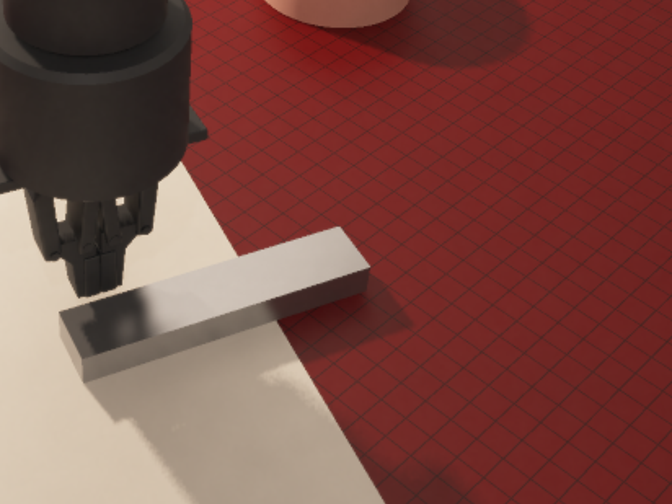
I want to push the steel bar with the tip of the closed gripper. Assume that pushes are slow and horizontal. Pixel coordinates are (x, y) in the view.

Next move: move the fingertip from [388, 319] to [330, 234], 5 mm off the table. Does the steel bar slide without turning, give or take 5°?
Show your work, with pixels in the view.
In the view, it goes mostly up.
The center of mass is at [217, 301].
The push's line passes right of the center of mass.
Pushing up, right of the center of mass, turns it counterclockwise.
Answer: No.
